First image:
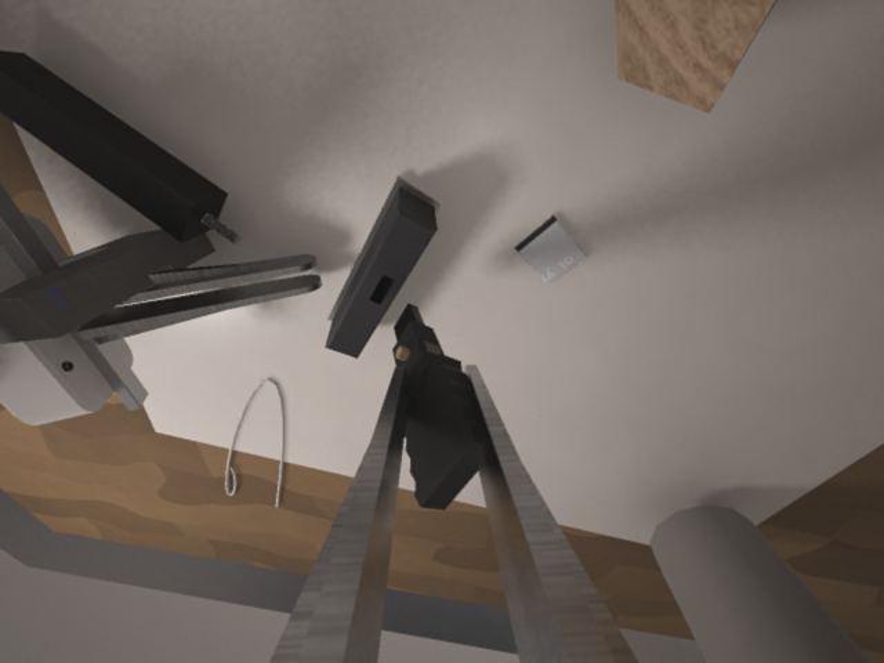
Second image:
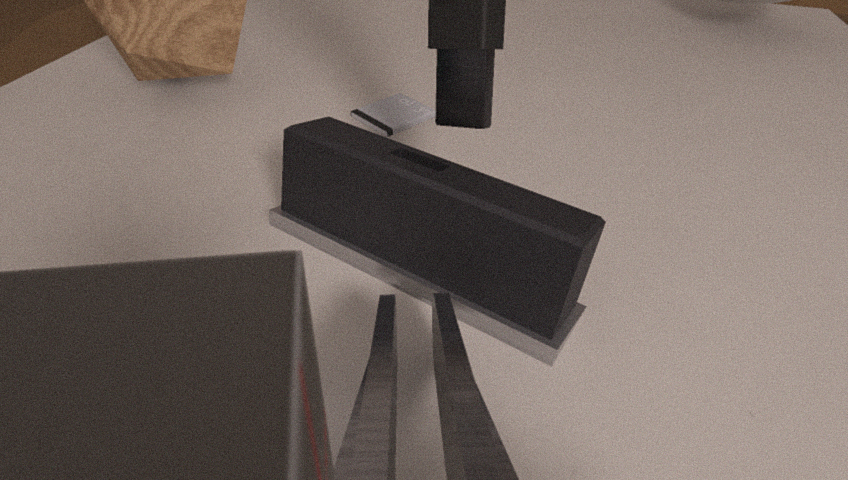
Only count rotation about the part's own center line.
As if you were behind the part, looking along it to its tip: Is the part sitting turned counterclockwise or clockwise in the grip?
clockwise
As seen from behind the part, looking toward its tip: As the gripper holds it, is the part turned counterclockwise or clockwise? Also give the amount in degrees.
clockwise, 32°
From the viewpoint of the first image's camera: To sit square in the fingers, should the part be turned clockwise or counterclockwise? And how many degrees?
counterclockwise, 32°
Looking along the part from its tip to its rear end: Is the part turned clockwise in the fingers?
no
